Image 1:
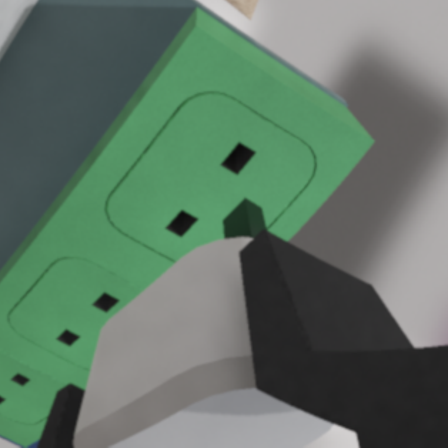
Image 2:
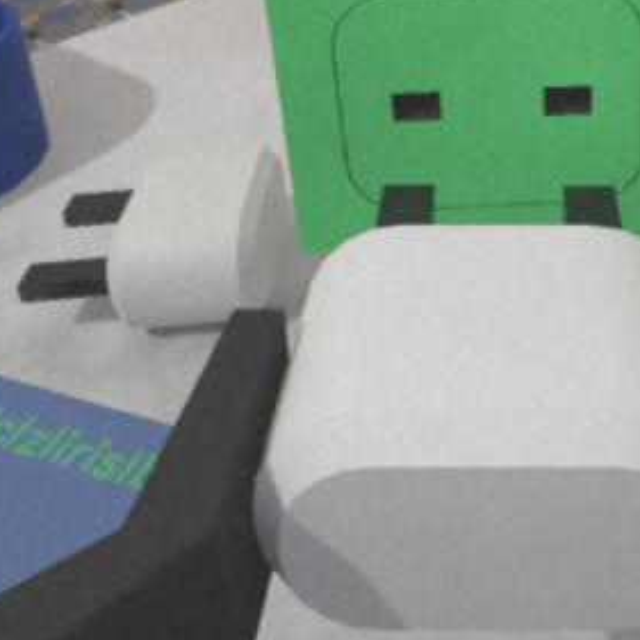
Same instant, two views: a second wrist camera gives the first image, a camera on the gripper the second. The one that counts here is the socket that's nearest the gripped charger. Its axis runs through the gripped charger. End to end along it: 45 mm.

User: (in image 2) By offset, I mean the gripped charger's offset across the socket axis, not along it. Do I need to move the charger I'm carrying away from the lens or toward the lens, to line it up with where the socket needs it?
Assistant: I need to move it toward the lens.
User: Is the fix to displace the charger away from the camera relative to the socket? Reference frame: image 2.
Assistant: No
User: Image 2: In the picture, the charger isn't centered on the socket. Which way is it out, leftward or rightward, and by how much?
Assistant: Rightward, 1.1 mm
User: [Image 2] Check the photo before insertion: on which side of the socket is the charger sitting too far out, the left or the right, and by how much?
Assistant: The right, 1.1 mm
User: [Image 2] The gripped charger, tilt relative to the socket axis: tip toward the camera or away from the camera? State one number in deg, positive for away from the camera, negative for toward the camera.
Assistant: 0.0
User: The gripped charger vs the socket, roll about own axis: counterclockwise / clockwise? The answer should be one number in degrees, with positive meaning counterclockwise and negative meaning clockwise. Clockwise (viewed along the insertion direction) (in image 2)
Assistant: -3.1
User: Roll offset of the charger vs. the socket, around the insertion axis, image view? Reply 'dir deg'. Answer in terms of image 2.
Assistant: cw 3.1
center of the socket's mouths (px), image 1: (209, 192)
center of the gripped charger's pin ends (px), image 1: (204, 248)
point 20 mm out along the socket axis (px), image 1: (210, 244)
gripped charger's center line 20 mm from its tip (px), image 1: (205, 321)
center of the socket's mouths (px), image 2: (492, 103)
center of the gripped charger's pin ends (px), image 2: (499, 196)
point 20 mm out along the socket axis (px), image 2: (490, 186)
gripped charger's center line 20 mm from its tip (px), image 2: (498, 315)
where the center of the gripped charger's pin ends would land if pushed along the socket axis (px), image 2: (499, 108)
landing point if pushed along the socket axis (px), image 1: (203, 194)
